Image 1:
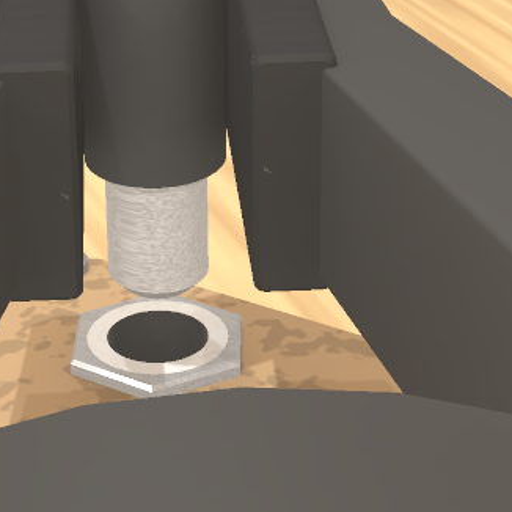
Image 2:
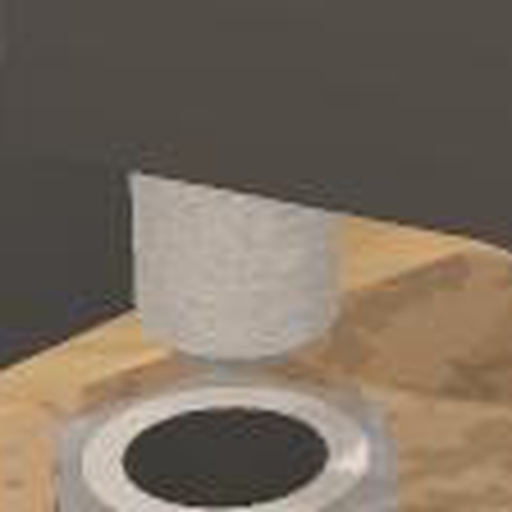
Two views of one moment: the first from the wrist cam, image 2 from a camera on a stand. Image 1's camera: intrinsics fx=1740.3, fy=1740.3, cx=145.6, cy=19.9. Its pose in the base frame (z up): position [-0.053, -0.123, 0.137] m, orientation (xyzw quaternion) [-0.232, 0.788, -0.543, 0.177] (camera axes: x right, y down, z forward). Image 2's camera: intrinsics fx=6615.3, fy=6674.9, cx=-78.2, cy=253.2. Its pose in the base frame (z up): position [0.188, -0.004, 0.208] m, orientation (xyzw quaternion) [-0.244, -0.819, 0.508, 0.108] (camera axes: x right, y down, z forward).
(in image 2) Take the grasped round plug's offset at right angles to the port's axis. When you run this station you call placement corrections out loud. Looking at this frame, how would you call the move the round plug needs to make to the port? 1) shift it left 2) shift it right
1

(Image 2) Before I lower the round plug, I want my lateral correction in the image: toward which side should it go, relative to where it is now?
The left.

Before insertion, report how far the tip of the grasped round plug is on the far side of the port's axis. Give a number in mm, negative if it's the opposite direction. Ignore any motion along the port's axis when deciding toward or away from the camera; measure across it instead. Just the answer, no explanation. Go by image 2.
-0.2
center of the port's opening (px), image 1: (157, 336)
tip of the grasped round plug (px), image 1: (158, 280)
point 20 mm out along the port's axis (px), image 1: (152, 159)
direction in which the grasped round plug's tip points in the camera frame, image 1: [0.03, 0.93, 0.37]
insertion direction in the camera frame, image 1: [0.03, 0.94, 0.35]
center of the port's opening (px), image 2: (225, 457)
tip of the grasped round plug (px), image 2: (238, 335)
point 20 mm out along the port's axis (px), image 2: (205, 99)
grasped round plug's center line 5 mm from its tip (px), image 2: (235, 246)
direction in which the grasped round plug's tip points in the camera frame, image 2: [0.05, 0.88, 0.47]
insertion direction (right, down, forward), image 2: [0.07, 0.89, 0.46]
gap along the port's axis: 7.0 mm
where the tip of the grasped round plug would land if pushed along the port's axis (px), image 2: (245, 458)
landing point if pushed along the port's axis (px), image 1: (160, 341)

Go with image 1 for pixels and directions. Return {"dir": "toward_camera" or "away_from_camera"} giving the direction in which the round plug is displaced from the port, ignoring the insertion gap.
{"dir": "toward_camera"}

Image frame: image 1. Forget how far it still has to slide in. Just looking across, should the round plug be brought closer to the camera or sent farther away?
farther away
